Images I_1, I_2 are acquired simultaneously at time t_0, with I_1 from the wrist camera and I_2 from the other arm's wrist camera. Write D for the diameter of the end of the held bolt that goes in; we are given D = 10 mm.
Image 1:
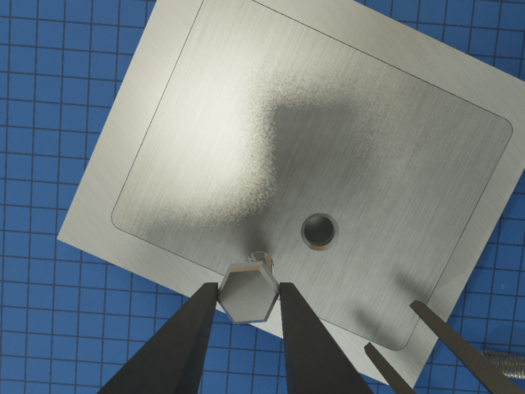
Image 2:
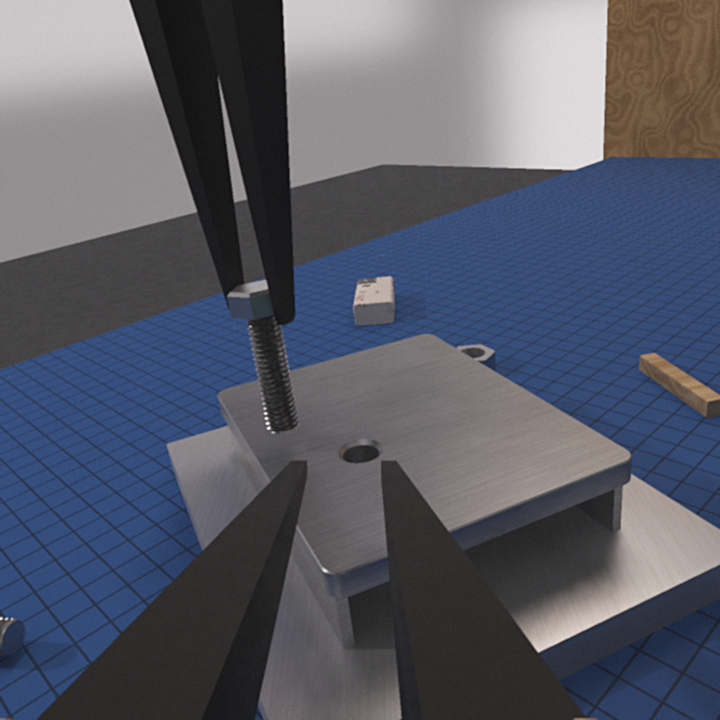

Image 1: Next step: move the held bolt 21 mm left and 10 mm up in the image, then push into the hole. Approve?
Not yet. That move goes the wrong way. Tilt the held bolt's back end 4 degrees right and 3 degrees down in the image, pivoting on its tip. Move the held bolt 21 mm right and 10 mm up in the image. Then guide it straight in.
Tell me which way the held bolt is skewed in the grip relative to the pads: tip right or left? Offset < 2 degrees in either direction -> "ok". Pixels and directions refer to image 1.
right
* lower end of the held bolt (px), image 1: (259, 264)
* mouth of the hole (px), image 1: (320, 232)
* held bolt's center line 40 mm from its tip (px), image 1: (248, 292)
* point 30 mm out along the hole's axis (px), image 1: (329, 249)
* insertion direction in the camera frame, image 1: [0.00, -0.12, 0.99]
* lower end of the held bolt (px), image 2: (283, 427)
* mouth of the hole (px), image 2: (360, 450)
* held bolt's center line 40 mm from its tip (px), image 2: (259, 301)
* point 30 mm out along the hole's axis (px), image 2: (348, 359)
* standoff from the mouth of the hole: 7 mm
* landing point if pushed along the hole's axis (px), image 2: (287, 446)
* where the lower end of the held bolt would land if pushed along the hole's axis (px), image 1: (259, 260)
